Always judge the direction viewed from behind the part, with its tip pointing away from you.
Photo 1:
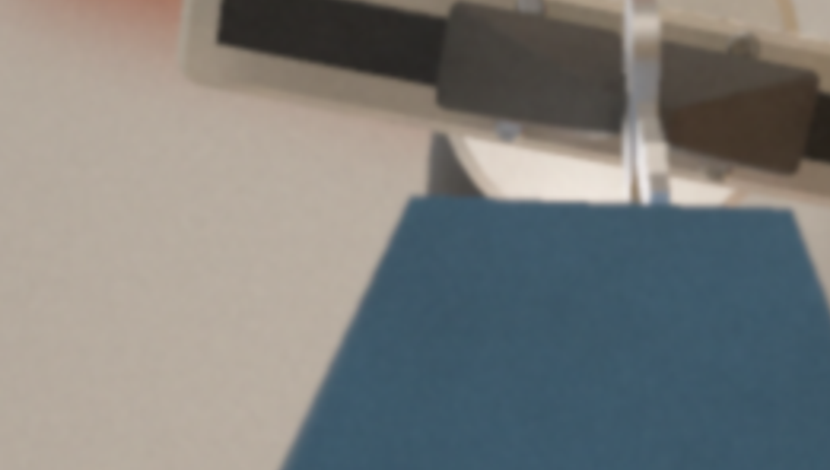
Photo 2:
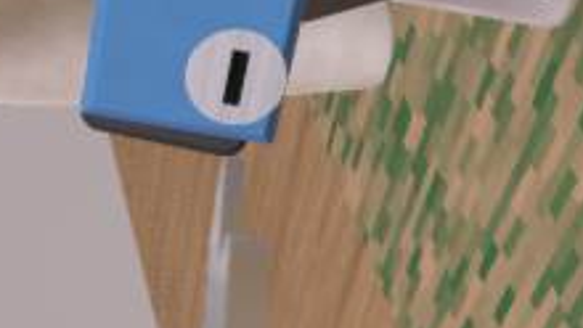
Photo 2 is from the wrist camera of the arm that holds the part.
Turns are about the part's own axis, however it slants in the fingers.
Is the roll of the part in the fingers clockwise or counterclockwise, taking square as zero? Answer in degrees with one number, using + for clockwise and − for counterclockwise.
11
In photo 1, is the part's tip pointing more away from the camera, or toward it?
Toward
